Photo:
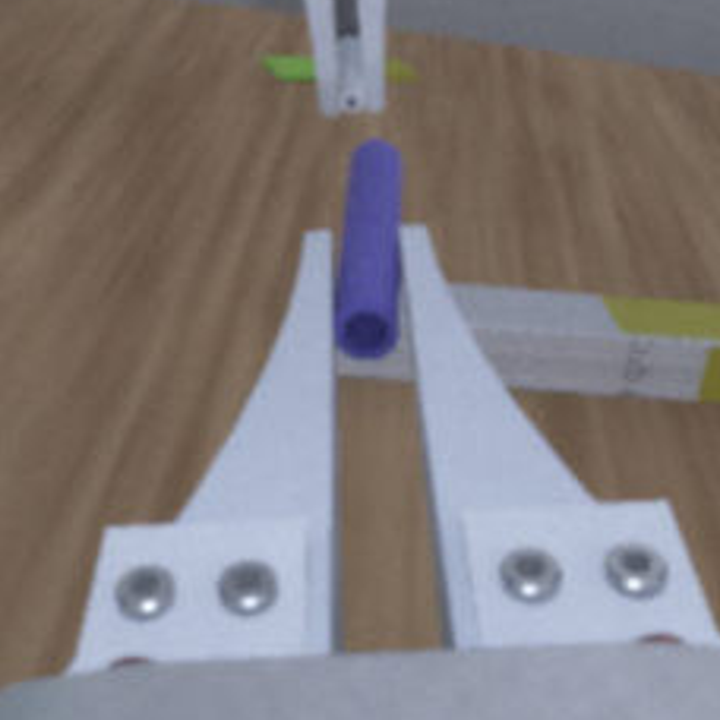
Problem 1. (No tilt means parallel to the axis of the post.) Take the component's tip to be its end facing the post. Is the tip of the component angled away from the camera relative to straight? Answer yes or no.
yes
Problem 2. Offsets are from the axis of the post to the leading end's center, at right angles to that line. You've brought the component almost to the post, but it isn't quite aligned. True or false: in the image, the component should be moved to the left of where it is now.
True
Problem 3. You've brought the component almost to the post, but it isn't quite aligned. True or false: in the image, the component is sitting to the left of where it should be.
False
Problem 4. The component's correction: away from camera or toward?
Away from the camera.
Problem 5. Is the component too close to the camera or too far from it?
Too close
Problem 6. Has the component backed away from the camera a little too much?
No
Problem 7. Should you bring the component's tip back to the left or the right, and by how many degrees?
The left, 4°
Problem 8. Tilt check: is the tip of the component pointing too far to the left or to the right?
right
